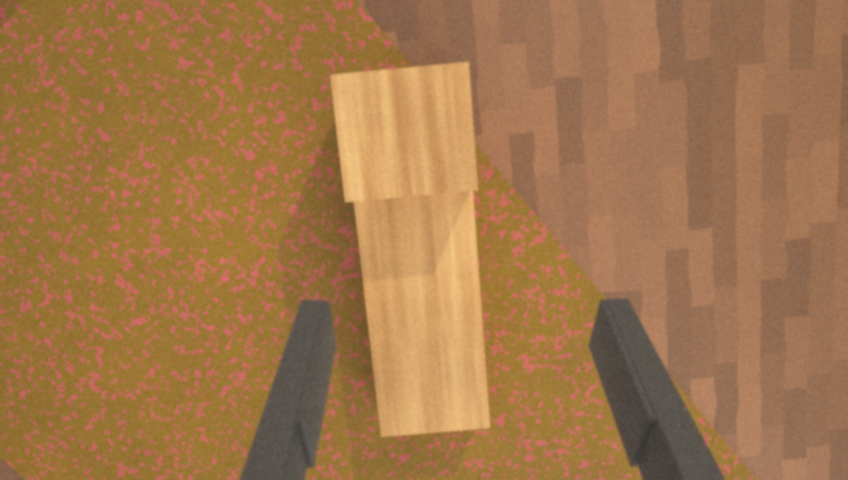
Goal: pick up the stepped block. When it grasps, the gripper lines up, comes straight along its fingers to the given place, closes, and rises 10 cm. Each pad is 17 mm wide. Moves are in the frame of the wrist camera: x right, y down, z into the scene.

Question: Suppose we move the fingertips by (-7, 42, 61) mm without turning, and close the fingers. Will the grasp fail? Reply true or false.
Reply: false
